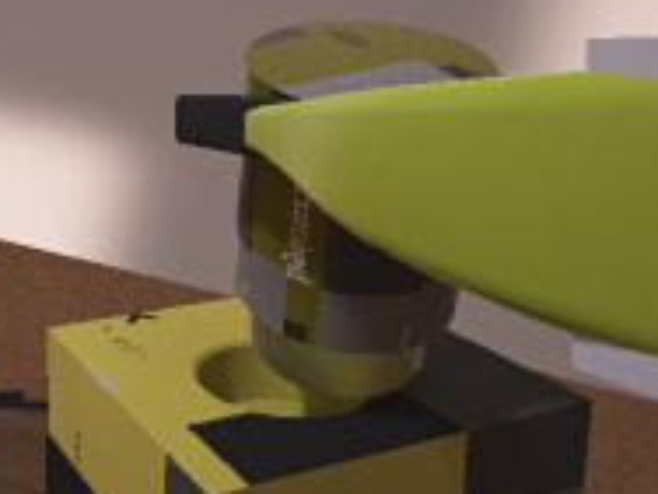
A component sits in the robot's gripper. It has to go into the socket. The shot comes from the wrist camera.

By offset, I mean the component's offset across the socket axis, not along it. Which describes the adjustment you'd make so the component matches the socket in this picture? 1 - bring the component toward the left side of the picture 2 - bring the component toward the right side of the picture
1
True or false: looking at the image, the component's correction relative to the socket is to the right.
False
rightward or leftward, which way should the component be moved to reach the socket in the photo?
leftward
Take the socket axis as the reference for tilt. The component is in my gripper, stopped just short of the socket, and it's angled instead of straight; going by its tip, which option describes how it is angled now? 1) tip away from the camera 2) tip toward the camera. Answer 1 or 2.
1
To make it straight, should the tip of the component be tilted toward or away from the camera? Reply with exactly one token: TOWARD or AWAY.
TOWARD
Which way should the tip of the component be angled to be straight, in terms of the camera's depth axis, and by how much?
Toward the camera, 15.7°
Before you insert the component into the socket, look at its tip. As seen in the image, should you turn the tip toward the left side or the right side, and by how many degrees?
The right side, 2.5 degrees
